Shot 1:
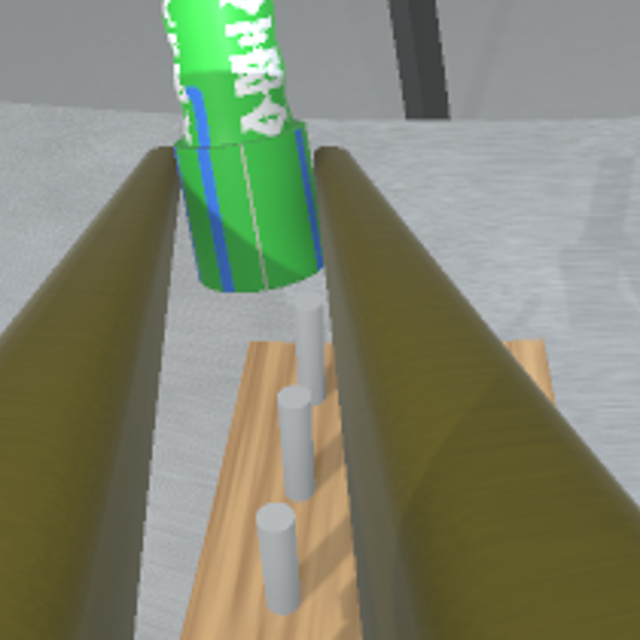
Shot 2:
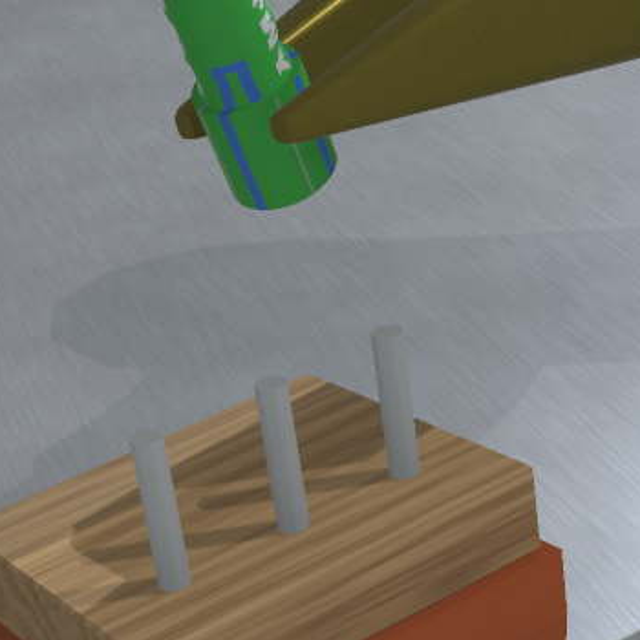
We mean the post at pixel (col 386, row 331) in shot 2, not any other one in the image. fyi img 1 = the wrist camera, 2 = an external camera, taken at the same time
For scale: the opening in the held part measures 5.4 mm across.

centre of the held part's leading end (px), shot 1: (263, 270)
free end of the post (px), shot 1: (275, 517)
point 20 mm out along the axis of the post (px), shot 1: (266, 424)
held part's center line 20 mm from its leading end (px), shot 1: (235, 112)
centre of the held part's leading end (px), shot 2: (284, 174)
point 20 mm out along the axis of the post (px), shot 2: (370, 210)
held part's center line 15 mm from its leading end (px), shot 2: (250, 91)
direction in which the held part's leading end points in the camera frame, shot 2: [0.38, 0.66, 0.65]
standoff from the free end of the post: 31.0 mm
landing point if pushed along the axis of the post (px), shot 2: (314, 369)
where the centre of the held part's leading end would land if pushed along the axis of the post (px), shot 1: (276, 430)
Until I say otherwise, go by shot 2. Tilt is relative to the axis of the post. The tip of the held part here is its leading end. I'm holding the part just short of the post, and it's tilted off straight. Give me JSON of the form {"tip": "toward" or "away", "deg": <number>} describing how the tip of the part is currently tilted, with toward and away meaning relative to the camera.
{"tip": "away", "deg": 19}
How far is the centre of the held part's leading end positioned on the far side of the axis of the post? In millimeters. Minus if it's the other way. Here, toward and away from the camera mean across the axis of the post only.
-10.3
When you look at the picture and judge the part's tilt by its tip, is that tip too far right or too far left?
The tip is too far right.
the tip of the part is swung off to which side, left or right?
right
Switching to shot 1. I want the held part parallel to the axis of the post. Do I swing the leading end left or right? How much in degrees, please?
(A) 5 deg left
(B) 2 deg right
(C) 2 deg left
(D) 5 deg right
A
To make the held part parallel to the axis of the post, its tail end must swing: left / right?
right
